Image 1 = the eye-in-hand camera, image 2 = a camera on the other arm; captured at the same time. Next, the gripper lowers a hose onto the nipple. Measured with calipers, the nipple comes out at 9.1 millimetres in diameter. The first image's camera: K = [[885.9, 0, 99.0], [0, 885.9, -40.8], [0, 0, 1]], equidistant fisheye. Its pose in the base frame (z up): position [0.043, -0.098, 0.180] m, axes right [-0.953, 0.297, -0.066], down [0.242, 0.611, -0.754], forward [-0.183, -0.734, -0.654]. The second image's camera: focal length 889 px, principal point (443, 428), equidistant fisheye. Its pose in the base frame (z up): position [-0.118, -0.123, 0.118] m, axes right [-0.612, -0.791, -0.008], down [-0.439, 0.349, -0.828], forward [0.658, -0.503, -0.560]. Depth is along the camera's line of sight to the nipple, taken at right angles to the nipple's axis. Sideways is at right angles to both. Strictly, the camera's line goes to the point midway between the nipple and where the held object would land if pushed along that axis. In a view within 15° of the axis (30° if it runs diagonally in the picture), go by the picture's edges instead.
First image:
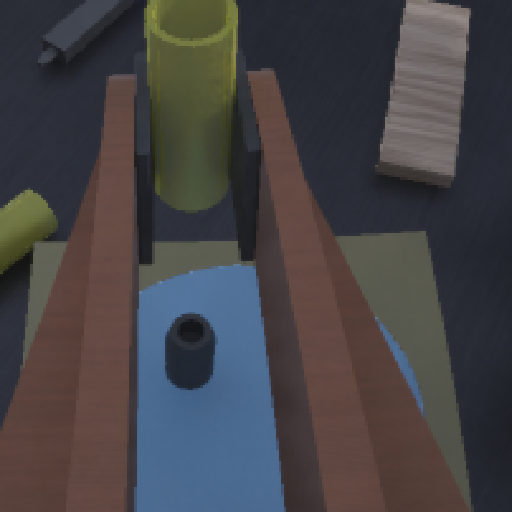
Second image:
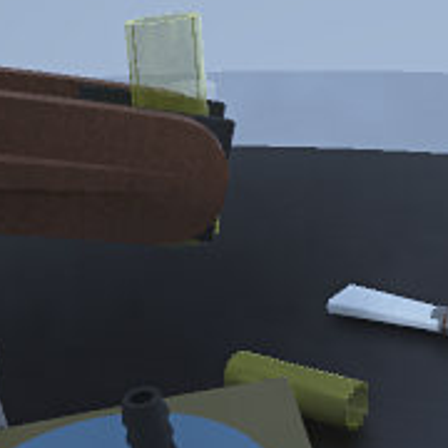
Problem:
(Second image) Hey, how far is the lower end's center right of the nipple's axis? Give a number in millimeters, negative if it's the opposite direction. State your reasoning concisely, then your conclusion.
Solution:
Lower end at (184, 235), nipple at (141, 397)
Gap along the axis ≈ 28.7 mm
Pushed straight on, it lands at (207, 384)
Its miss has a component of 67.7 px right
Scale that way ≈ 5.53 px/mm
Offset = 67.7 / 5.53 = 12.2 mm
=> 12.2
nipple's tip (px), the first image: (191, 331)
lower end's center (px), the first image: (191, 181)
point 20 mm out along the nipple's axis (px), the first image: (193, 277)
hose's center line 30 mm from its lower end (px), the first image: (191, 46)
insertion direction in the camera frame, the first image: [0.07, 0.75, 0.65]
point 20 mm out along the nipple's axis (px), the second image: (120, 296)
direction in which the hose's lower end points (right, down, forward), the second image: [0.00, 0.84, 0.55]
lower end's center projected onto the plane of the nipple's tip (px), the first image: (188, 270)
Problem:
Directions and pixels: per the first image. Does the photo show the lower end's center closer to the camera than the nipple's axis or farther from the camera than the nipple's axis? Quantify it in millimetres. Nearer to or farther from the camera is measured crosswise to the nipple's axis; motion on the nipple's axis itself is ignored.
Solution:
farther, 12.2 mm
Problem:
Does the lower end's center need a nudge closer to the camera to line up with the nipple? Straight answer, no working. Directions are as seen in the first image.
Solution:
yes
